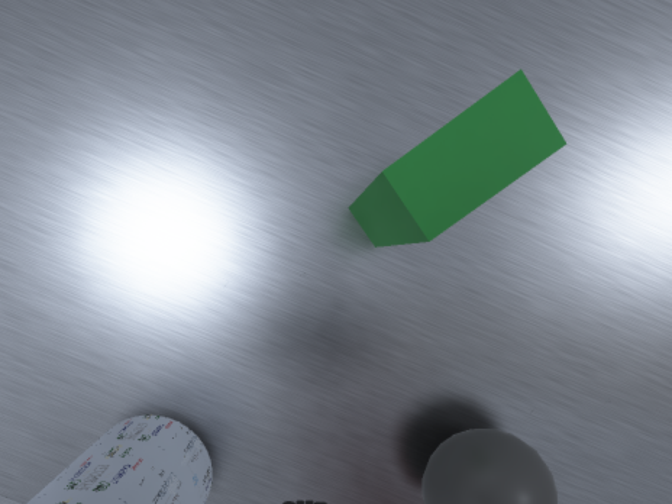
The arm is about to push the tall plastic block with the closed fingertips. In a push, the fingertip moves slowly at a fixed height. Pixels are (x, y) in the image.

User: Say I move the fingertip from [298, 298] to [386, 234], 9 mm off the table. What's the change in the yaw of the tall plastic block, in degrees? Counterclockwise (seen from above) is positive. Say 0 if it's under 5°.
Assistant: 29
